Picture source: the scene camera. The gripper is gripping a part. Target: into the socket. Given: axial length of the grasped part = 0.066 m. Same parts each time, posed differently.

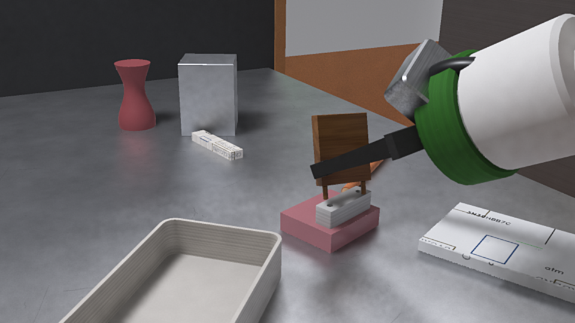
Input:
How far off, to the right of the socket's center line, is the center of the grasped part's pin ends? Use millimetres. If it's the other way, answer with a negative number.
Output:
0
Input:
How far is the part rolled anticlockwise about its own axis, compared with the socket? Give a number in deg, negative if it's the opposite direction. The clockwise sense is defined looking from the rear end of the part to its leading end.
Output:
-17
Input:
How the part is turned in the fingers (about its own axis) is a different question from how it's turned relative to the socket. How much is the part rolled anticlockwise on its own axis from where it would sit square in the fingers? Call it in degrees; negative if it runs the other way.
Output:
-11
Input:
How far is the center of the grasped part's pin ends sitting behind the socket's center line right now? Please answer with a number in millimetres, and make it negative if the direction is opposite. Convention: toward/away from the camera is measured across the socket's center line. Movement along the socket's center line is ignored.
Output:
-2
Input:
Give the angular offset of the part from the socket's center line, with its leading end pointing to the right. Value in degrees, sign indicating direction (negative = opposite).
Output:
7
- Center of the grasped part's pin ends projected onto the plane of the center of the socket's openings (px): (345, 199)

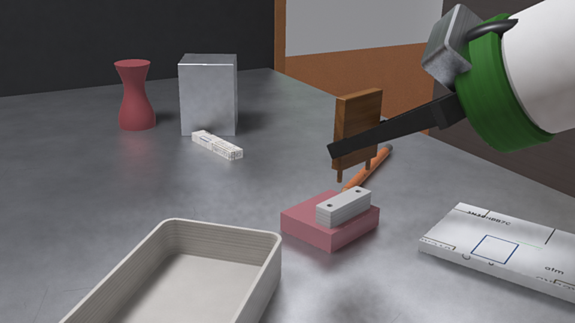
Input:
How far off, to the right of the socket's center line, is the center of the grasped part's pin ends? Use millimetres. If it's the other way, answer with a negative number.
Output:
6
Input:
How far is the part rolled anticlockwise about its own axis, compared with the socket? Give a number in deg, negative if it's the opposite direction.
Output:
1
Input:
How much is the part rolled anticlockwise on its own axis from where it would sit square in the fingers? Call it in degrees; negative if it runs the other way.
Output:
-3
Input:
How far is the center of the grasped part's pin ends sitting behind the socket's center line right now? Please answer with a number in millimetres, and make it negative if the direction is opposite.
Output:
-4
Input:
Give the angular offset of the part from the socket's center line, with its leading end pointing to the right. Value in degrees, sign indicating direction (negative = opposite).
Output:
-1
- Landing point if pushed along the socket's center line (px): (352, 201)

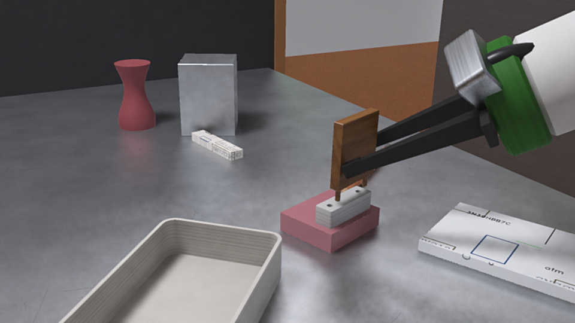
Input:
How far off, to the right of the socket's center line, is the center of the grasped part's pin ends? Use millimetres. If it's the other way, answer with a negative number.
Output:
5
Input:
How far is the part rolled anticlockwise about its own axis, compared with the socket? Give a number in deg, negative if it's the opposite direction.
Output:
2
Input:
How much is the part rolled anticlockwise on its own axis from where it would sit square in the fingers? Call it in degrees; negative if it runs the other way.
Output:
-27
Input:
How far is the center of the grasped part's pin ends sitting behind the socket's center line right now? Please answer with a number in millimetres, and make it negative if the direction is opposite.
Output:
4
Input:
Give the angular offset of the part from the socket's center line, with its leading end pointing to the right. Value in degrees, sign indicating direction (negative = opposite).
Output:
-1
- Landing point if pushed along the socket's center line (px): (351, 196)

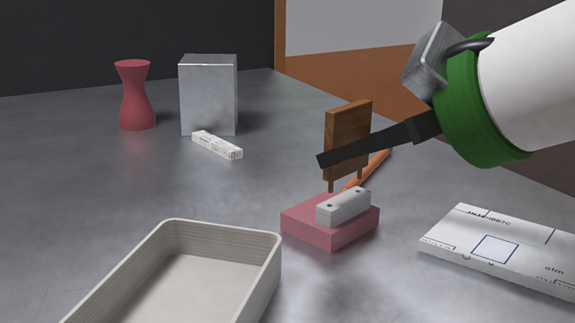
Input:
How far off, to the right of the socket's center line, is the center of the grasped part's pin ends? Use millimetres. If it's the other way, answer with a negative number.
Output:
0
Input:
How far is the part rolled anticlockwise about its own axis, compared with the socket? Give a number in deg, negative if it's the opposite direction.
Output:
0
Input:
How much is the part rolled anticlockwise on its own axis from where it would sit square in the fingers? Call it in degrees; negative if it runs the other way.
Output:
0
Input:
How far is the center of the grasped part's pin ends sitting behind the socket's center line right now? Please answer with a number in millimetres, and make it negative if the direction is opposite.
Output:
0
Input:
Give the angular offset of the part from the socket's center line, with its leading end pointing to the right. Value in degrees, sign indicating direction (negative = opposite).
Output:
0
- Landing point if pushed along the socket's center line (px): (344, 198)

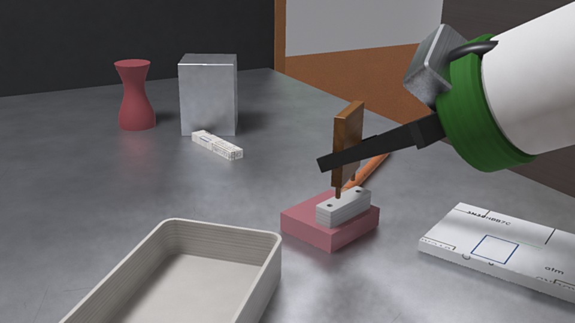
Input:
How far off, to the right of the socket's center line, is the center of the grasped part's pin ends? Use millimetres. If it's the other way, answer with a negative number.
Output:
0
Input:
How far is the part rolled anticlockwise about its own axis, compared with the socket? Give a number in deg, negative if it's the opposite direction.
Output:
20
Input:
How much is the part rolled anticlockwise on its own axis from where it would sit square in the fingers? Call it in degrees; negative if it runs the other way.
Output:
18
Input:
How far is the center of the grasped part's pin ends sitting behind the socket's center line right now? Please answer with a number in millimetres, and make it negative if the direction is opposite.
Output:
-4
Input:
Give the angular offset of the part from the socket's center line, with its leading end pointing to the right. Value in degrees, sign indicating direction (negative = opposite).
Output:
0
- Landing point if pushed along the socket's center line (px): (344, 200)

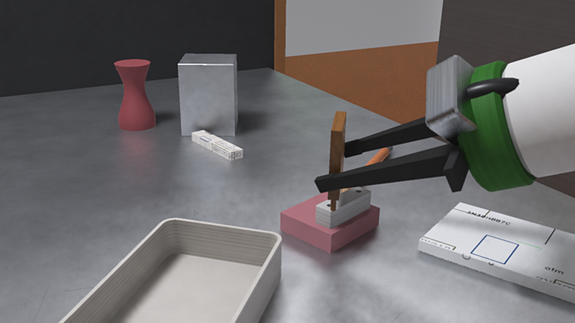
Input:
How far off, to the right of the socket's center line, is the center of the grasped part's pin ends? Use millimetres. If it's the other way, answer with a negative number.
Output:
-7
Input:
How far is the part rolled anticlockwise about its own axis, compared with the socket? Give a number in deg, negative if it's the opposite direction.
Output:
34
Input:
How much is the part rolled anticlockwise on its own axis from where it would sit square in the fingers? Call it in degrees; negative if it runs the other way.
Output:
16
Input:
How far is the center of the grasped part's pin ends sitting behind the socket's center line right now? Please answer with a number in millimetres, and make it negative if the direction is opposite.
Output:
-8
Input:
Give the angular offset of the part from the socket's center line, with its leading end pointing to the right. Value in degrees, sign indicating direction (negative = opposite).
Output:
0
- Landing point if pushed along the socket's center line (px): (334, 202)

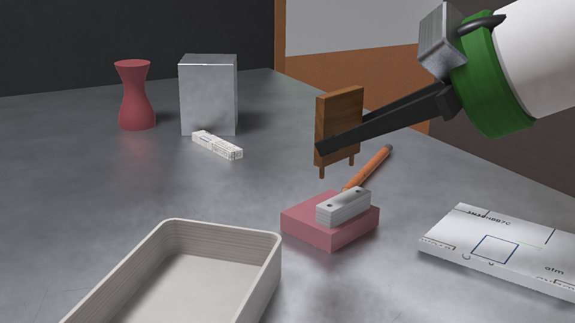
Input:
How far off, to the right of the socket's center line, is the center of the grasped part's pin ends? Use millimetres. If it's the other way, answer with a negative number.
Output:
-7
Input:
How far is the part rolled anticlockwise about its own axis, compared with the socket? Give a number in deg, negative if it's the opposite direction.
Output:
-1
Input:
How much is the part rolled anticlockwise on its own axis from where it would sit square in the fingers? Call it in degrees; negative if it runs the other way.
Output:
-16
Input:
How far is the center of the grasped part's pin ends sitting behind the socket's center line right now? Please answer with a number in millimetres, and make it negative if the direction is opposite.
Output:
5
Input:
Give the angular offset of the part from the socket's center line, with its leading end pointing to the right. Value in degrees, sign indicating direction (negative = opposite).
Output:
0
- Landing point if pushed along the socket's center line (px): (335, 195)

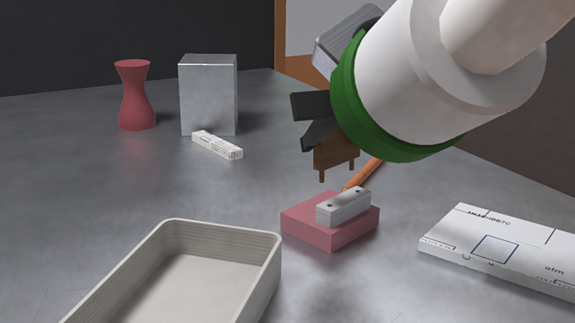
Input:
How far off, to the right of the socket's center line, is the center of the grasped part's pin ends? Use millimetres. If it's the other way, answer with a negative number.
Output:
-7
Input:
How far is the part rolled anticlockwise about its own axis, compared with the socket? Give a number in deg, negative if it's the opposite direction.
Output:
-1
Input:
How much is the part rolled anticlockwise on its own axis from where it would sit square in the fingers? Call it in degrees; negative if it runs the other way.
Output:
29
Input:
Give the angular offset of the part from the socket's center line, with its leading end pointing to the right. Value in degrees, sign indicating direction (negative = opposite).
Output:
2
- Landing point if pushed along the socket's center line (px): (335, 198)
